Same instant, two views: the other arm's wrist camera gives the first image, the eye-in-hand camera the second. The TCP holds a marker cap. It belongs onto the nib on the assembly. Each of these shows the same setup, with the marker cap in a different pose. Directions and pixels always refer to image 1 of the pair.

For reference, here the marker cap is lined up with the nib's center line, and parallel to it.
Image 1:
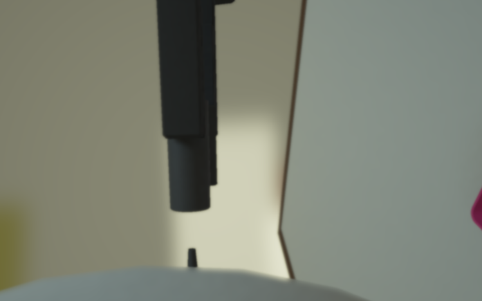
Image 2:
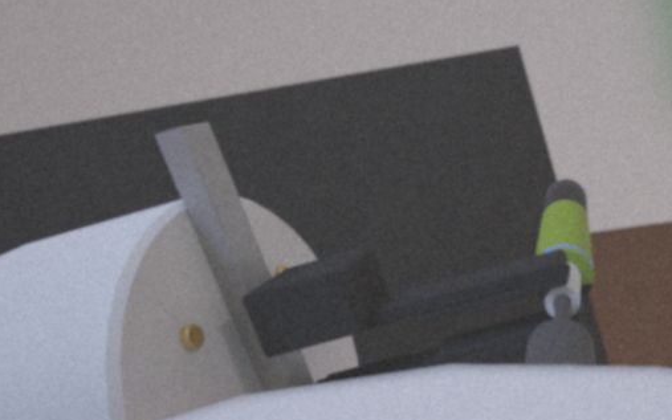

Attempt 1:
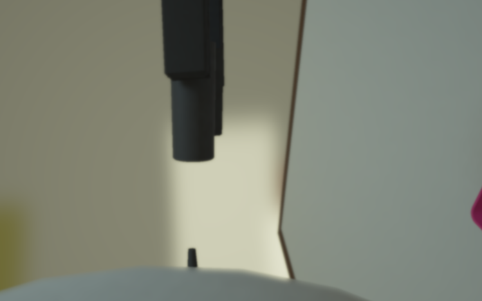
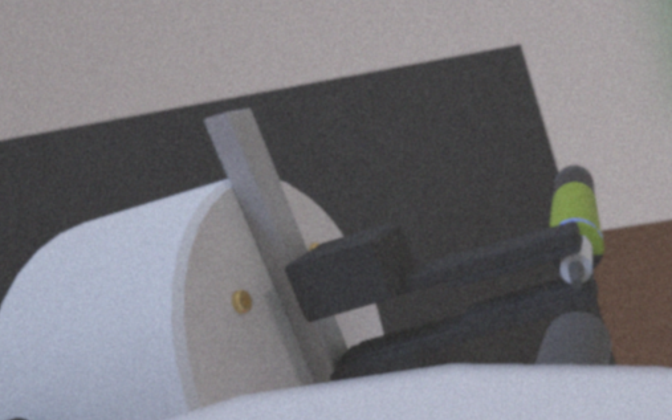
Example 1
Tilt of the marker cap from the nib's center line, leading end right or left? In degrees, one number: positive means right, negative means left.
-1

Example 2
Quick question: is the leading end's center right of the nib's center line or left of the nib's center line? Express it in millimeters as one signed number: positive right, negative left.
1.3

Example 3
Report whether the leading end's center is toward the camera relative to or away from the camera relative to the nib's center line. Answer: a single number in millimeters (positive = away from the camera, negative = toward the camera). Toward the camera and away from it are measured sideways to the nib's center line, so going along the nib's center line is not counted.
-0.3

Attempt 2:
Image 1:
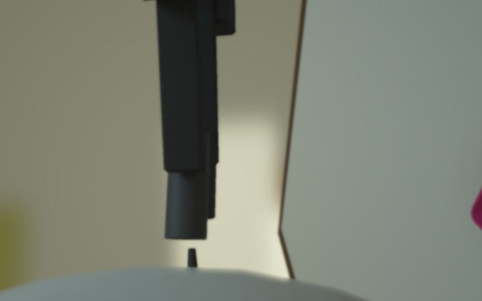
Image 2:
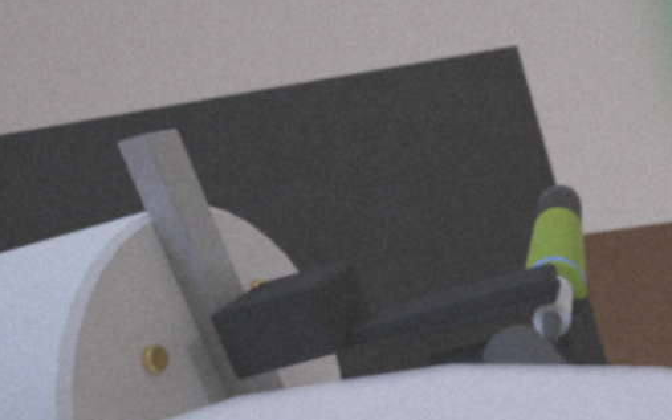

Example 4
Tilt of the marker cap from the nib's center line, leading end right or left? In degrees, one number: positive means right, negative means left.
-4

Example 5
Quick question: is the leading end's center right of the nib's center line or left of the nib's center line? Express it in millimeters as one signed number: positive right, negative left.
-1.6

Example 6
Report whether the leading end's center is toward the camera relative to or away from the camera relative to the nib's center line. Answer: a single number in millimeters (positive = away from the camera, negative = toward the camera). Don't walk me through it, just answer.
-5.5

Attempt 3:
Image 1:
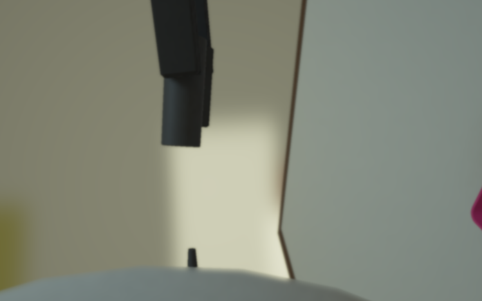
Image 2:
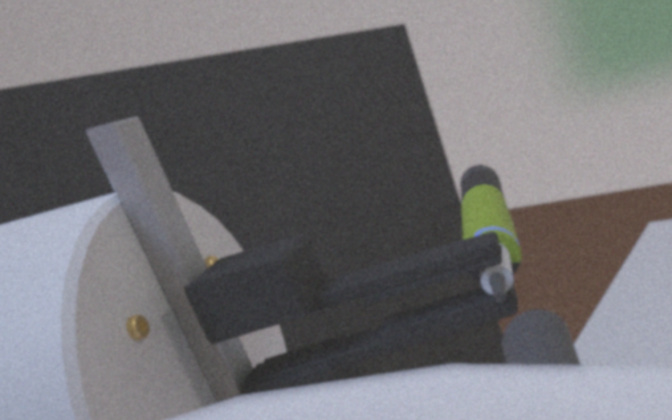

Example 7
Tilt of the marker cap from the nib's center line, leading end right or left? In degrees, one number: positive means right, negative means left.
-5

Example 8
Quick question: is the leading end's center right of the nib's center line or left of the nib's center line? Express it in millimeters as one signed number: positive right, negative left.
-2.1

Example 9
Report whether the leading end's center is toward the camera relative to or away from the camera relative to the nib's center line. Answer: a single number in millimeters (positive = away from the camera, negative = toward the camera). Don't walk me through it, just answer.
5.2
